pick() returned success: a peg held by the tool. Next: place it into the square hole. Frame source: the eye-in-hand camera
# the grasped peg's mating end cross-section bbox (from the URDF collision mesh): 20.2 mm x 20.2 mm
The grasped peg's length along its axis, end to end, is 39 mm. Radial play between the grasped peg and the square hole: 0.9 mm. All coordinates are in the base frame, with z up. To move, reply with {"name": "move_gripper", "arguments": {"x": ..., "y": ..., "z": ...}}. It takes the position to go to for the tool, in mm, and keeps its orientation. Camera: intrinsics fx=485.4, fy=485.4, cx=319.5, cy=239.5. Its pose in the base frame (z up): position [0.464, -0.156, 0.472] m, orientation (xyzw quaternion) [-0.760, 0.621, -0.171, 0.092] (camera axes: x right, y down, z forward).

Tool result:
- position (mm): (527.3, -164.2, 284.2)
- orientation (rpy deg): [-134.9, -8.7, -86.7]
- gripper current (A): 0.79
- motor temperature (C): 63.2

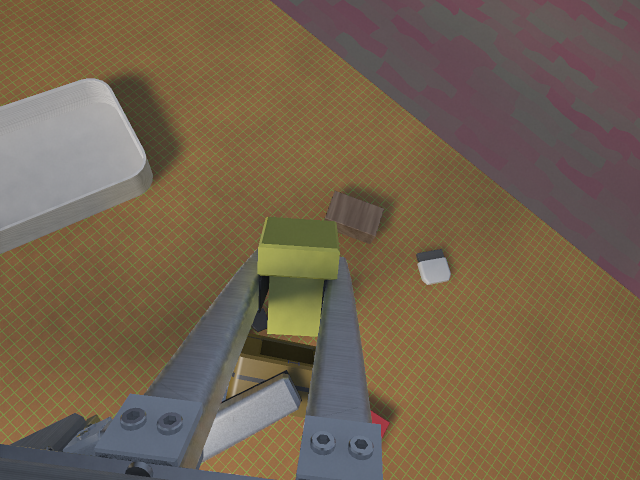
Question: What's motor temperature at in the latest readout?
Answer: 63.2 C

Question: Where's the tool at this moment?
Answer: (527.3, -164.2, 284.2)
